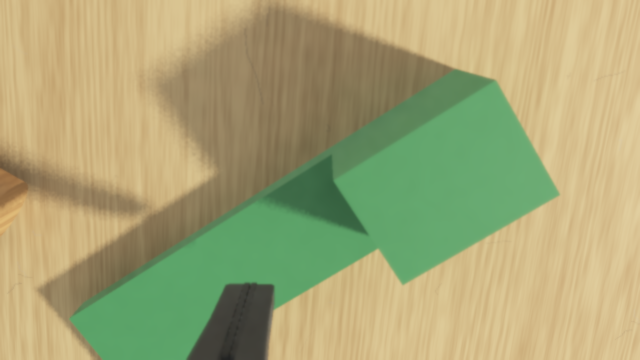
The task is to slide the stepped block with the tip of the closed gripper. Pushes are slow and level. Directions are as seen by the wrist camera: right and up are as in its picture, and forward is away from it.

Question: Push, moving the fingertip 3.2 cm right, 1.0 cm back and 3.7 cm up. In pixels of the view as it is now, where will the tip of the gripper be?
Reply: (382, 137)

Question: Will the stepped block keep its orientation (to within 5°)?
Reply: No.
